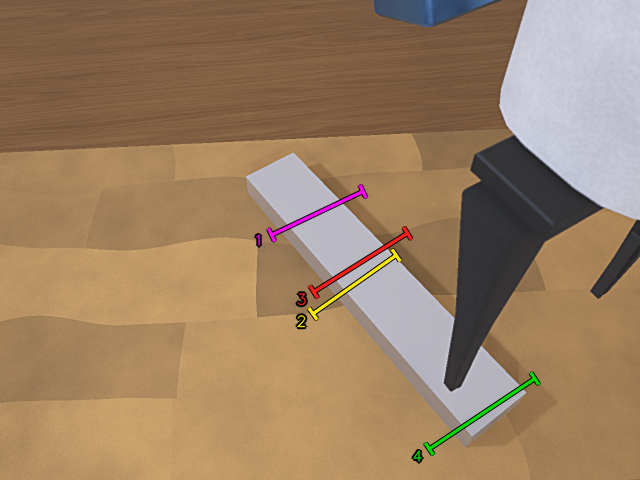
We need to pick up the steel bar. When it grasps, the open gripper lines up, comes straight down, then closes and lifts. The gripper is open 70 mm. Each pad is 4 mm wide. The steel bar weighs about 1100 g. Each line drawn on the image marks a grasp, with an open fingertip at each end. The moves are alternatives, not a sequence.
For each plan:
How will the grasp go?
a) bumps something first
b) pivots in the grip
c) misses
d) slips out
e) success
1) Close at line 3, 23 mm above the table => c
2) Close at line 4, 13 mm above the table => b
